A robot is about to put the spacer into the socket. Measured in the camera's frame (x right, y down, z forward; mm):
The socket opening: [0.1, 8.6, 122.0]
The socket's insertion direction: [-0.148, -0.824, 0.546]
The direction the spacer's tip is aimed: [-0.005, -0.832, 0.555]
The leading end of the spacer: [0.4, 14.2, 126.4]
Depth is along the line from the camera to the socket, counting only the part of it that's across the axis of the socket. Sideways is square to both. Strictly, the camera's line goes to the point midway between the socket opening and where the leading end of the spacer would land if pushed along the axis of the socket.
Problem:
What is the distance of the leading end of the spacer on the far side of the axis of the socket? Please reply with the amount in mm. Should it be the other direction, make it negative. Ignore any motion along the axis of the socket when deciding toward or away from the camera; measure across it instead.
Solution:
+7
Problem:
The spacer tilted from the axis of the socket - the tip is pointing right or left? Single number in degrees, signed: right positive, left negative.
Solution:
+8
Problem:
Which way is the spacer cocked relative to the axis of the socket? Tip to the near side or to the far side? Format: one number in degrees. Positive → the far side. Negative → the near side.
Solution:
+1
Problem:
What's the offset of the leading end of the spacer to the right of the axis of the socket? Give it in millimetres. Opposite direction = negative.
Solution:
-1
